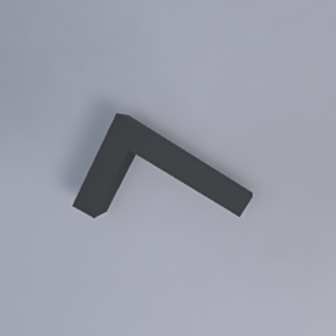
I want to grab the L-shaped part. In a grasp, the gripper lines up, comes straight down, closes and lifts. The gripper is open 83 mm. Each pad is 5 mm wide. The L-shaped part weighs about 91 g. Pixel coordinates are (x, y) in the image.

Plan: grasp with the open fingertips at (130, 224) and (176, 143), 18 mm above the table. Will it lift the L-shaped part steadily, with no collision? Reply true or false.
true
